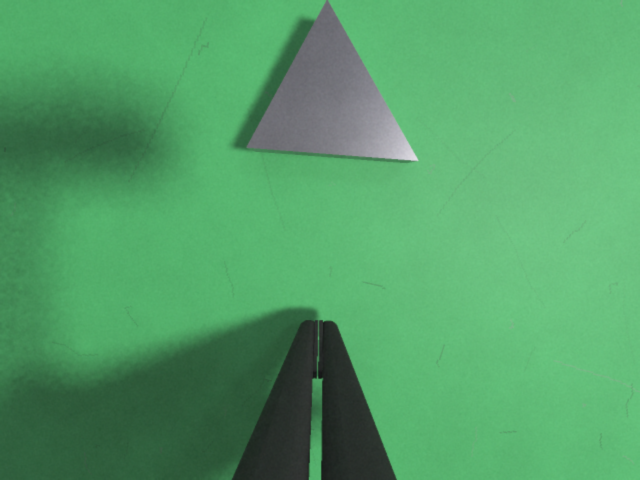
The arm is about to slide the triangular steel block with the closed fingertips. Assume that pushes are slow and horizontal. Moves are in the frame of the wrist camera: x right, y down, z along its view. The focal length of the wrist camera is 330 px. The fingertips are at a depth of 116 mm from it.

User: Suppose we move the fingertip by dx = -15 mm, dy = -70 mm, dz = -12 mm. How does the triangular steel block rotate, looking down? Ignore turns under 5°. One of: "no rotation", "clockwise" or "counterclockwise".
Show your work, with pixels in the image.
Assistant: The push goes from (318, 323) to (269, 110).
In the image, it goes mostly up.
The center of mass is at (330, 109).
The push's line passes left of the center of mass.
Pushing up, left of the center of mass, turns it clockwise.
Answer: clockwise
